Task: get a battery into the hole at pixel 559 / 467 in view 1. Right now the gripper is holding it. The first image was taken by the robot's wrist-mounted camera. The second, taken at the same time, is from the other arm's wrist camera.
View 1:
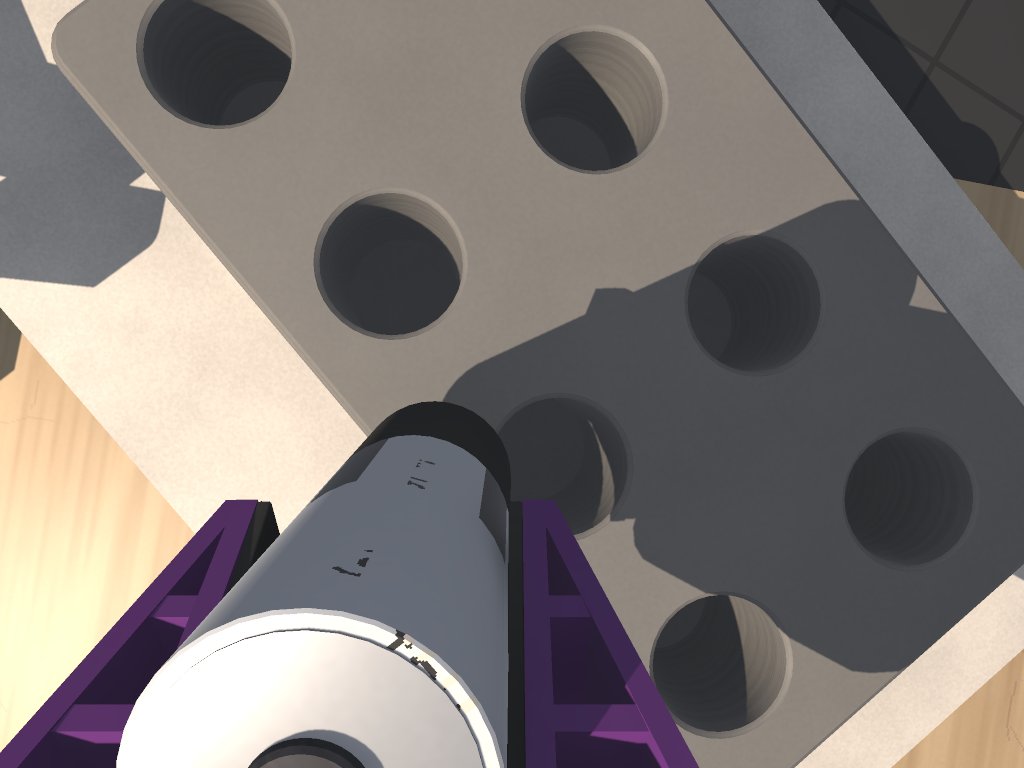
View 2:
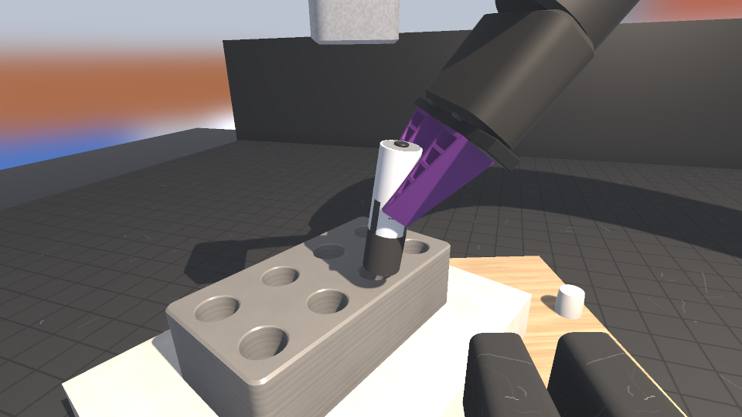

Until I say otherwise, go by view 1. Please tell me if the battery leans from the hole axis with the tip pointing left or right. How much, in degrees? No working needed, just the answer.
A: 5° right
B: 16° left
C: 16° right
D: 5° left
A
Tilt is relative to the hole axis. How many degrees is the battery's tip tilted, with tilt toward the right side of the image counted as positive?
5°
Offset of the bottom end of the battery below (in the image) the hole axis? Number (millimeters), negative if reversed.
-0.6
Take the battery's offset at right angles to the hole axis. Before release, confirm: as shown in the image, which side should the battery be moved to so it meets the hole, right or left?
Right
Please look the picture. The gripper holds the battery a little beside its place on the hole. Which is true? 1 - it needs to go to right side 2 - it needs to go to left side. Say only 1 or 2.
1
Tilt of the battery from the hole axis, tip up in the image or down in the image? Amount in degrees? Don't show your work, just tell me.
8° up
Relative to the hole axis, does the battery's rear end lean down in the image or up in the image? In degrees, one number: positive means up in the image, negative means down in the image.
-8
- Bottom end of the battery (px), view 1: [435, 475]
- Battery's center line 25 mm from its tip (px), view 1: [413, 532]
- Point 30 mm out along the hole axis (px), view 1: [594, 493]
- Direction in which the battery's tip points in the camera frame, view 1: [0.00, -0.14, 0.99]
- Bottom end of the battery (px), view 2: [381, 266]
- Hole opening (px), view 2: [375, 269]
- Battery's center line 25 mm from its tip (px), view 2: [387, 226]
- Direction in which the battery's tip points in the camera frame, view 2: [-0.13, 0.90, 0.41]
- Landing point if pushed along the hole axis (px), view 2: [381, 286]
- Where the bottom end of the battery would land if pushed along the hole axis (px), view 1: [436, 465]
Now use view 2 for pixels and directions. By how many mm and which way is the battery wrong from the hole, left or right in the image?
3.2 mm right
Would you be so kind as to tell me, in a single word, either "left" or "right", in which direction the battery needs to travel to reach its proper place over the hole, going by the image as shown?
left
